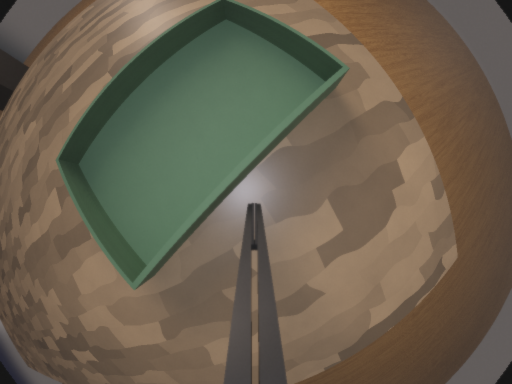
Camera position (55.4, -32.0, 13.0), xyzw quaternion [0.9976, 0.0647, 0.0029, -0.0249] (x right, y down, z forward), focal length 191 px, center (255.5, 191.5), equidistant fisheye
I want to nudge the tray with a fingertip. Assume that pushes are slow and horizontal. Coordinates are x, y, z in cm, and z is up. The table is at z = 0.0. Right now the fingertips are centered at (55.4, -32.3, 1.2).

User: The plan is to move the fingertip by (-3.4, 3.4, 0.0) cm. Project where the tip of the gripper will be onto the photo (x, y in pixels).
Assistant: (209, 147)

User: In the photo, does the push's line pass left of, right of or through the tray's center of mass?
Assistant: Through it

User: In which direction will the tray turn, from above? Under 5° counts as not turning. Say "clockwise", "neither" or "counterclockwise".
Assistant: neither
